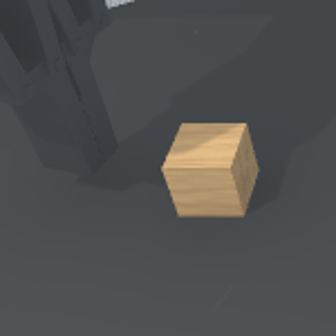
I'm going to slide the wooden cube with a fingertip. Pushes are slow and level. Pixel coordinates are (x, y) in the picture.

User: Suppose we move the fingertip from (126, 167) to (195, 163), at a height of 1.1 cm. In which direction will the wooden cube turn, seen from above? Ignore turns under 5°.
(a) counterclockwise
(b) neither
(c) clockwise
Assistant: c
